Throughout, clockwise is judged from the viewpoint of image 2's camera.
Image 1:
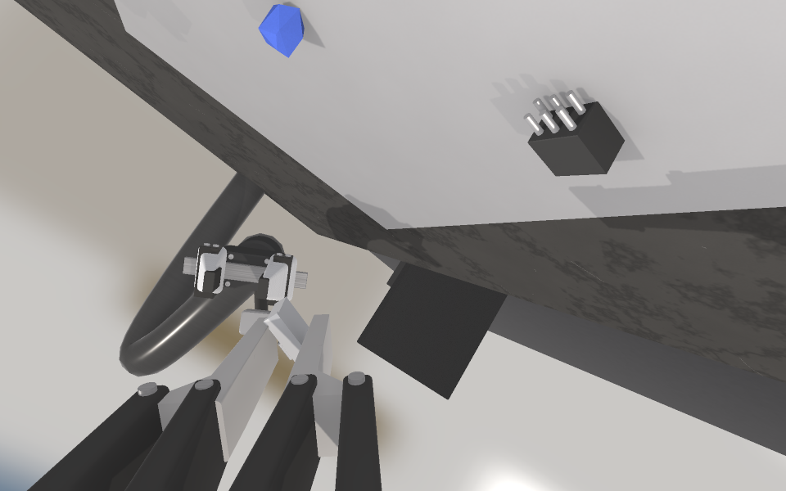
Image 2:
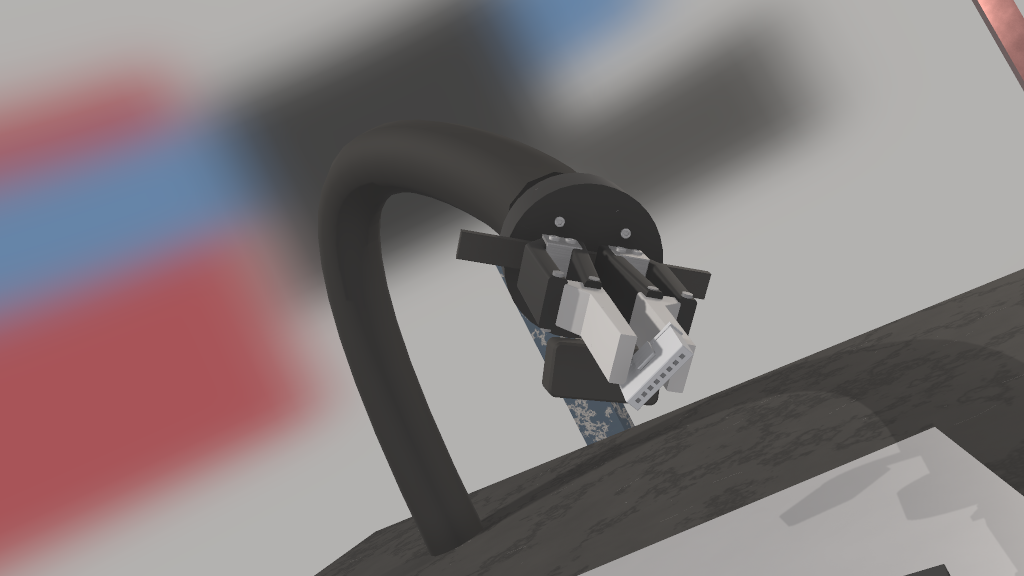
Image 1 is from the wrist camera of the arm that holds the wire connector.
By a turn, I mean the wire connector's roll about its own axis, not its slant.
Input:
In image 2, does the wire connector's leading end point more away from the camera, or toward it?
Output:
Toward

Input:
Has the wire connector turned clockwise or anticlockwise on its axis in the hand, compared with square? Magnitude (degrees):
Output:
29.3° clockwise
